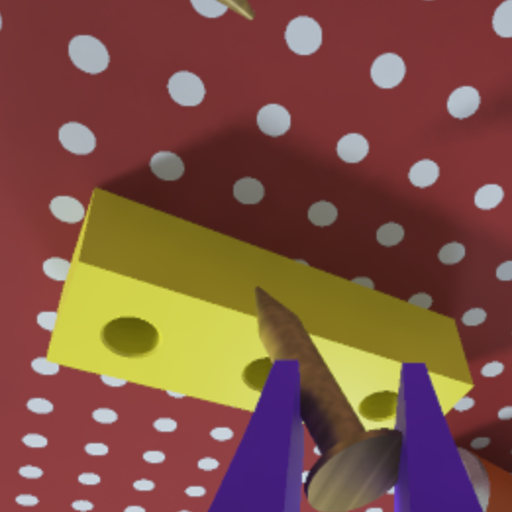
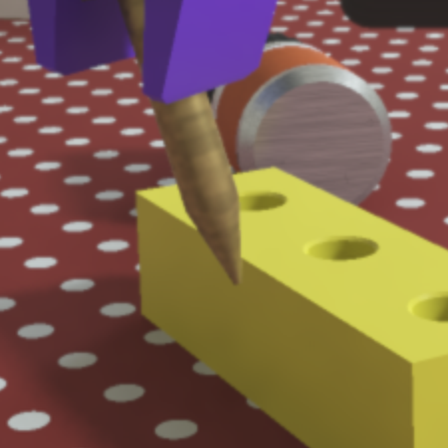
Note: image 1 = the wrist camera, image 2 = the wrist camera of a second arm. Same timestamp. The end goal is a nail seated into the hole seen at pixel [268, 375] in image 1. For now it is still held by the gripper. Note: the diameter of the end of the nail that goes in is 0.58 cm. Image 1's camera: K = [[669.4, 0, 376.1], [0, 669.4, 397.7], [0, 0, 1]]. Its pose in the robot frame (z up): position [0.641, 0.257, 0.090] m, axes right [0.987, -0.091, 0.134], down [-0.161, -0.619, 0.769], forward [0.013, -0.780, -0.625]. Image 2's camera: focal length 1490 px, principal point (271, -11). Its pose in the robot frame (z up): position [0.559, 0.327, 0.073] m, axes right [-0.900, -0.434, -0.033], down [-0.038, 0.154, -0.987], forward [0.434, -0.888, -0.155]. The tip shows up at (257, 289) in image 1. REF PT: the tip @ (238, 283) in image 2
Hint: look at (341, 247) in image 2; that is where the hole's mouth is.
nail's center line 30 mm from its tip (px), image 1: (347, 450)
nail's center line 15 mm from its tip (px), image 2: (193, 145)
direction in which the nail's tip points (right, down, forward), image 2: [0.31, 0.95, -0.01]
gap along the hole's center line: 2.3 mm
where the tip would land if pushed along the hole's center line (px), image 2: (239, 305)
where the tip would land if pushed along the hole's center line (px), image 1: (256, 278)

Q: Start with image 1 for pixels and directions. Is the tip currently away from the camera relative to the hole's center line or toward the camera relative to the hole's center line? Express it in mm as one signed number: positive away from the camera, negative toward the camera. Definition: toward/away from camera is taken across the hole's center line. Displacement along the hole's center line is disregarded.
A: -20.5

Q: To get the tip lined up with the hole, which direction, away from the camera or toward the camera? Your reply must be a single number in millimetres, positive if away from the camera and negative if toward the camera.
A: 20.5

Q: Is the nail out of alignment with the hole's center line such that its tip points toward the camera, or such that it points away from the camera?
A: away

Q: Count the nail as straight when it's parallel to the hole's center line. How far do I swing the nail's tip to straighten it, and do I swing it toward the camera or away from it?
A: 3°, toward the camera

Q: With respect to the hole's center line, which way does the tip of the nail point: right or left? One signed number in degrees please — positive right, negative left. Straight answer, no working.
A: -18
